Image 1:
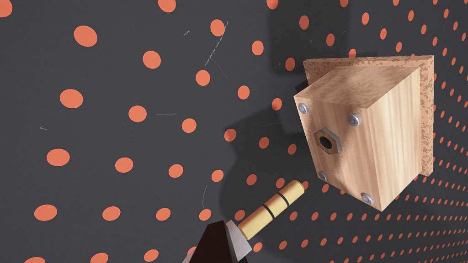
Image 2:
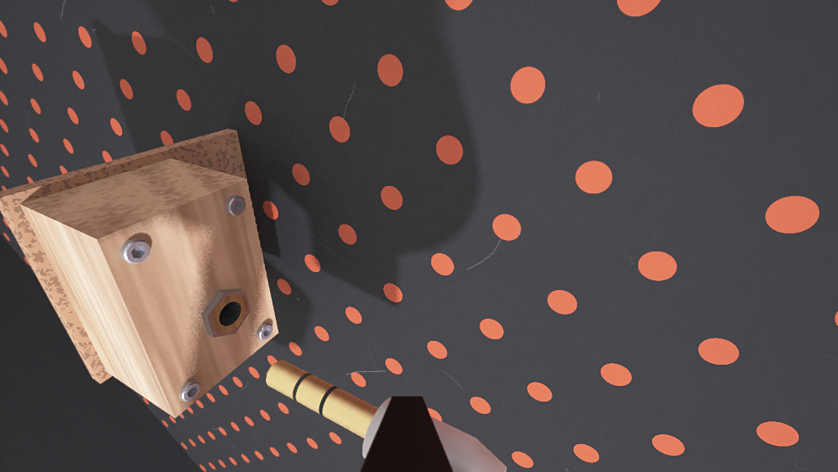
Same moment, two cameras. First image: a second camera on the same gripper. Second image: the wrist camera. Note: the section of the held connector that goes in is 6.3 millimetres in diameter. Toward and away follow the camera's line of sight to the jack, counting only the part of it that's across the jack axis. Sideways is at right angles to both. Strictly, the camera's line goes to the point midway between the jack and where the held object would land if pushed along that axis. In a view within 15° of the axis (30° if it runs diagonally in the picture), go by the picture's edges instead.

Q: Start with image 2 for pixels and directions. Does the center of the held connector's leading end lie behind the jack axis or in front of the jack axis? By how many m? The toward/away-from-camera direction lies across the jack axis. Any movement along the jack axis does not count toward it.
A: in front, 0.0051 m
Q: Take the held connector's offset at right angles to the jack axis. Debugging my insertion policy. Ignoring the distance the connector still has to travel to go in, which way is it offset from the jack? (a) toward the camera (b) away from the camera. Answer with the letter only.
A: a
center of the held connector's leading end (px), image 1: (299, 185)
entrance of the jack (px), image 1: (325, 142)
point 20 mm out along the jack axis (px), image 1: (294, 167)
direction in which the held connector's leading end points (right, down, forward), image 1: [0.80, -0.53, 0.28]
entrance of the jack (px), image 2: (230, 313)
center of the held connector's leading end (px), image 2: (273, 371)
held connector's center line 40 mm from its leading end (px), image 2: (422, 450)
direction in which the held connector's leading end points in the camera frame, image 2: [-0.88, -0.25, 0.41]
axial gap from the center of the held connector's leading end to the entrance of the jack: 0.0261 m
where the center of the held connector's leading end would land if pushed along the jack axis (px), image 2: (200, 333)
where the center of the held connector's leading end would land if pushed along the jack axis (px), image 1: (342, 149)
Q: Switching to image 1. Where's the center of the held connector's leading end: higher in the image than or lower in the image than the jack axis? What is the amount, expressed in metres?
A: lower, 0.0069 m
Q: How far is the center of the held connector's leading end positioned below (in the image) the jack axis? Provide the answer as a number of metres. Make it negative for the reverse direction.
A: 0.0069
